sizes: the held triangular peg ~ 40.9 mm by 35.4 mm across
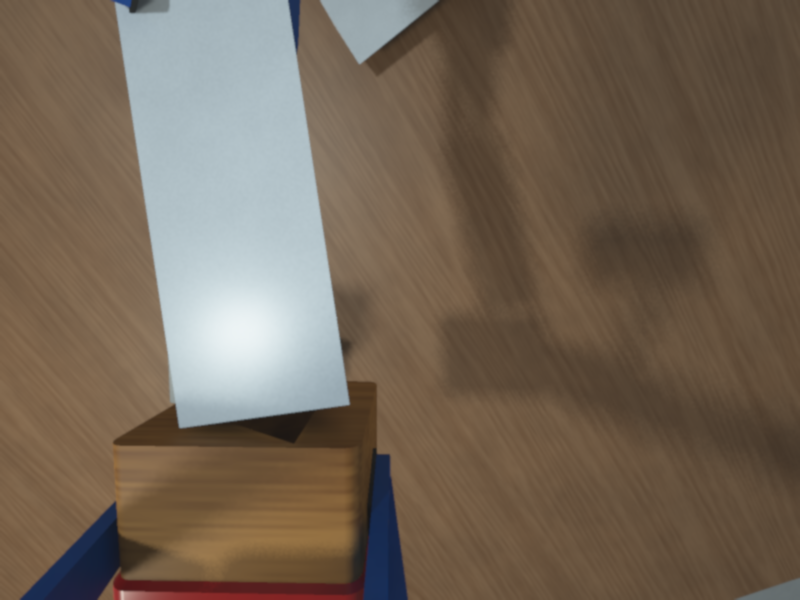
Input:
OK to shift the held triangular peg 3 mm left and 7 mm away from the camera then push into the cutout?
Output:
No. Tilt the held triangular peg's rear end 6.9 deg right and 7.5 deg towards the camera, pivoting on its tip. Roll it 28.0 deg clockwise, as seen from its rear end. Then make that move, and guide it straight in.
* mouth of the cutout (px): (271, 406)
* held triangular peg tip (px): (281, 402)
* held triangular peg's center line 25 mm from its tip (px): (267, 308)
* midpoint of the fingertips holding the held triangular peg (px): (212, 35)
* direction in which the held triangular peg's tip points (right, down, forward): [0.15, 0.99, 0.00]
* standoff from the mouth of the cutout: 3 mm
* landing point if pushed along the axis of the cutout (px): (282, 414)
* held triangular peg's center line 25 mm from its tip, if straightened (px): (279, 308)
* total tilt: 10.2 deg
